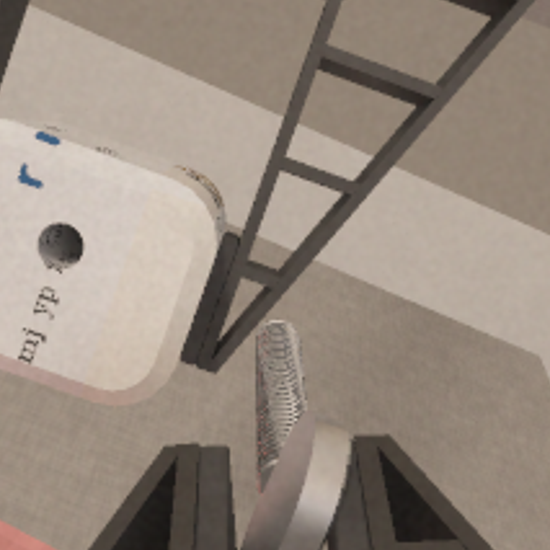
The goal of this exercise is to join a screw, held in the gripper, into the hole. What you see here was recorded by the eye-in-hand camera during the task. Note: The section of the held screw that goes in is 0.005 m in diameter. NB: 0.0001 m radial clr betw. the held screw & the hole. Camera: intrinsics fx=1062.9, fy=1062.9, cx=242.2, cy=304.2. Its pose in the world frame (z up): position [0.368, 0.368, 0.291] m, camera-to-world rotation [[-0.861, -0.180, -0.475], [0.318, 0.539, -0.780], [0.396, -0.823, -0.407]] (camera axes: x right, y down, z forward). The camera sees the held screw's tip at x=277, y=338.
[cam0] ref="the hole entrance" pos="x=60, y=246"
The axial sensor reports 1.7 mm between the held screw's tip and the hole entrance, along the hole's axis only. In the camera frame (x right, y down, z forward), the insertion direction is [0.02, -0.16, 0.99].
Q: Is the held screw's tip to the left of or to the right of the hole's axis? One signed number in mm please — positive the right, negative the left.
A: 24.4

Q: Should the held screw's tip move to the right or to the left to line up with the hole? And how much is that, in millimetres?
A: left, 24.4 mm

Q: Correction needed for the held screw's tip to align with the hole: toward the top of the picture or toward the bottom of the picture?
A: up

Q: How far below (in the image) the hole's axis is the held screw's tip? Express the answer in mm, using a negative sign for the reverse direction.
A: 10.2

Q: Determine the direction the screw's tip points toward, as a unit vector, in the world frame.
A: [-0.39, -0.92, -0.09]

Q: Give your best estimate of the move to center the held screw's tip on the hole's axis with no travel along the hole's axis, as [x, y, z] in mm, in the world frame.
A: [23.4, -12.2, -0.8]

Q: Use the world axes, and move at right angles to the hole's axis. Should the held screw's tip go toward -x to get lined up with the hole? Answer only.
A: no

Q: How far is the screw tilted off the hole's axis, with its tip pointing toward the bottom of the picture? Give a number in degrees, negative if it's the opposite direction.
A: -11

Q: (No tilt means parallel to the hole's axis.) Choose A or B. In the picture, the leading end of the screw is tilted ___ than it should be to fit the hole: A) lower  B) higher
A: B

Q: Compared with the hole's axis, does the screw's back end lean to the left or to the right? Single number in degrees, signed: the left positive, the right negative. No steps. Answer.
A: 0
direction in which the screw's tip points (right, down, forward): [0.01, -0.35, 0.94]
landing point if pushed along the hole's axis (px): x=277, y=336
